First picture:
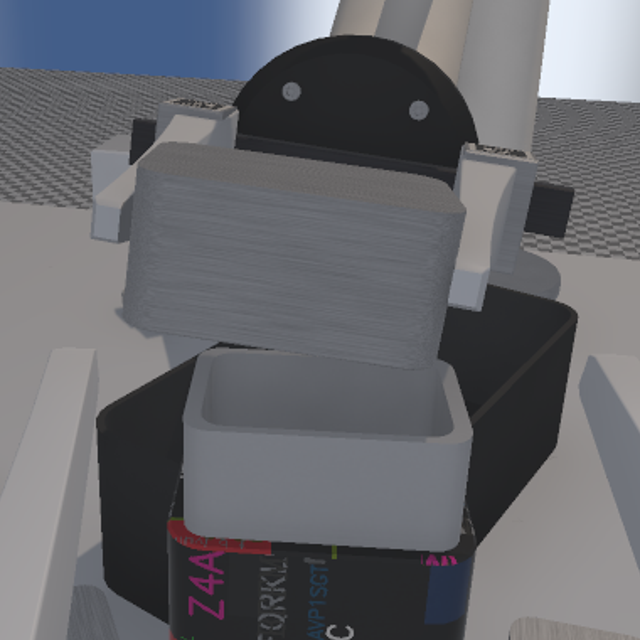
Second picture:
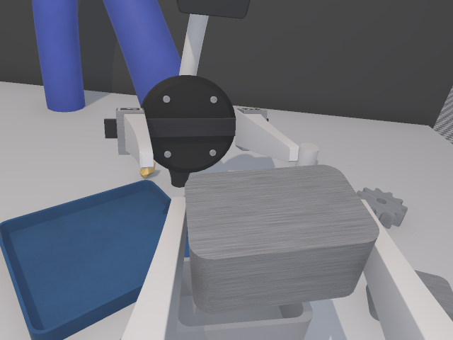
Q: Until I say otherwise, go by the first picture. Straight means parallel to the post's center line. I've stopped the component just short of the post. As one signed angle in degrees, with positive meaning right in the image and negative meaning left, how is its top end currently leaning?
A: 6°
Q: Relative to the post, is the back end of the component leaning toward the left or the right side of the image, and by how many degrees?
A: Toward the right side, 6 degrees
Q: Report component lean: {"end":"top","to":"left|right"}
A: {"end":"top","to":"right"}
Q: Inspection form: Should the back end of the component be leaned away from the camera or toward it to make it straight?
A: The back end should be leaned 6° toward the camera.
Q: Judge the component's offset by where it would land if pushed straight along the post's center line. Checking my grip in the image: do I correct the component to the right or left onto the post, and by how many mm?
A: Right, 9.4 mm
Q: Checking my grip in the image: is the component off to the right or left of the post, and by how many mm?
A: Left, 9.4 mm
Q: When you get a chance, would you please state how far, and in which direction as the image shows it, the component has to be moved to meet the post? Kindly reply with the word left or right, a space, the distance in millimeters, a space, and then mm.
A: right 9.4 mm
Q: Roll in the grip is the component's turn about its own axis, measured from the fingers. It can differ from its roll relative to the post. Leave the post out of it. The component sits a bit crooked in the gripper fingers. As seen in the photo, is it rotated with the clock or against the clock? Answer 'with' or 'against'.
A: against
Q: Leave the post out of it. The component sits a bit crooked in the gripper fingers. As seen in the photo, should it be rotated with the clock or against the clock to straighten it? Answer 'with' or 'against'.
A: with
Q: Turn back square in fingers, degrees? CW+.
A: +8°
